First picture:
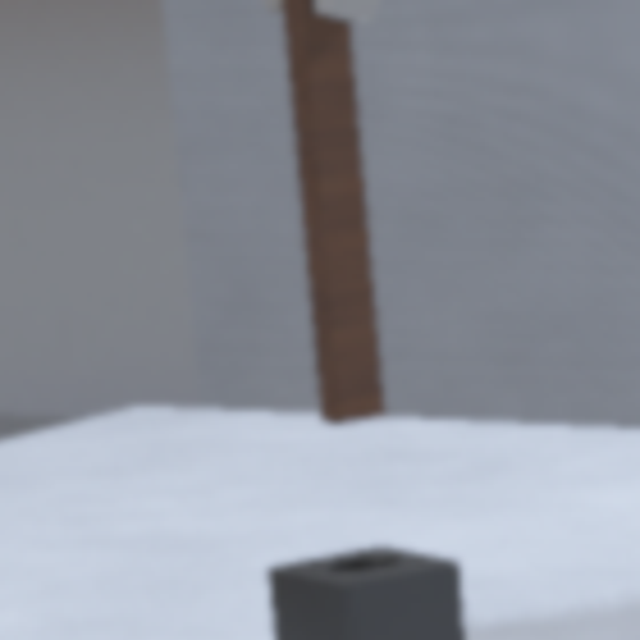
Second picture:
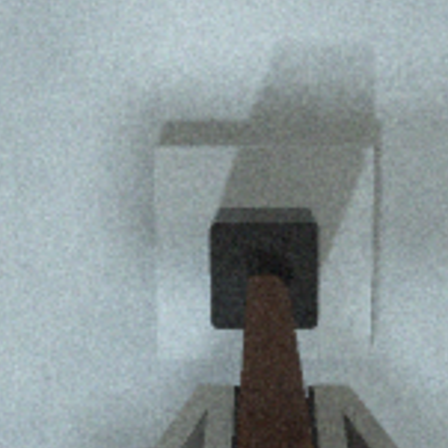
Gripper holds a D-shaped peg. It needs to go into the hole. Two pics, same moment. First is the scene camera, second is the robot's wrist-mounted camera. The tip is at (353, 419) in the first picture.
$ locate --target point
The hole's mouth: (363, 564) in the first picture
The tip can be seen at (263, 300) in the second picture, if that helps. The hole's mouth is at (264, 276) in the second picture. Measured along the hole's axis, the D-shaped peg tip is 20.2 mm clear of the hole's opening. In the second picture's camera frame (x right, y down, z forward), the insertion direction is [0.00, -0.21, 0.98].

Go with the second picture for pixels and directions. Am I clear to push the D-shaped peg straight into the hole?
Yes. It's lined up and straight, so guide it straight in.
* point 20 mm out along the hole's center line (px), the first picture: (351, 421)
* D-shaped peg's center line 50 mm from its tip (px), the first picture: (319, 47)
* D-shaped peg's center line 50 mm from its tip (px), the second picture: (264, 392)
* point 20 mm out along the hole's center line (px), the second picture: (264, 299)
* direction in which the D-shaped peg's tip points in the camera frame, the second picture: [0.00, -0.21, 0.98]
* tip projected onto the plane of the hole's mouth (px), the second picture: (263, 277)
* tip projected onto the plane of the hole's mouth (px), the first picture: (365, 564)
